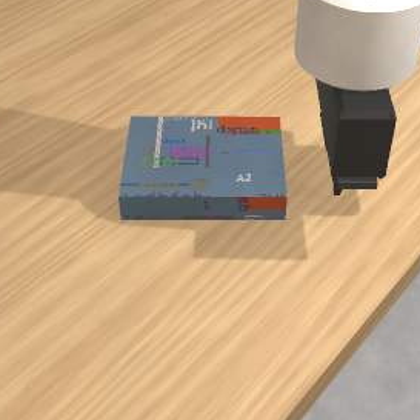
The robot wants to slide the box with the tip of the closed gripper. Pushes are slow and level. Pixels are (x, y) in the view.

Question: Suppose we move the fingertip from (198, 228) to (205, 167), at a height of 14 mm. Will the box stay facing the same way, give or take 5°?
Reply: Yes
